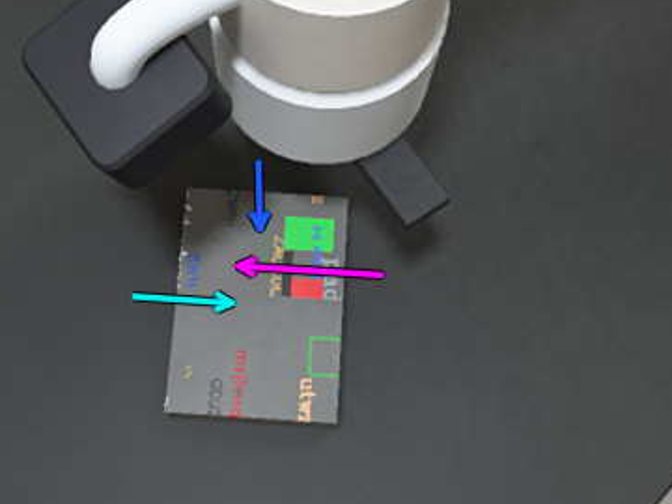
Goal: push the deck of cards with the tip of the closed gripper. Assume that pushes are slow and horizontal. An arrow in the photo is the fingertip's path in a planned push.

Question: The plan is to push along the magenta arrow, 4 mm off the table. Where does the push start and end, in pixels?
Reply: From [381, 275] to [238, 265]

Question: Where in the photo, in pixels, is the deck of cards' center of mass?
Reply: [260, 307]

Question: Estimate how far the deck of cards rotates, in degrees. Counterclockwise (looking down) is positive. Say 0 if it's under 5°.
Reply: 44
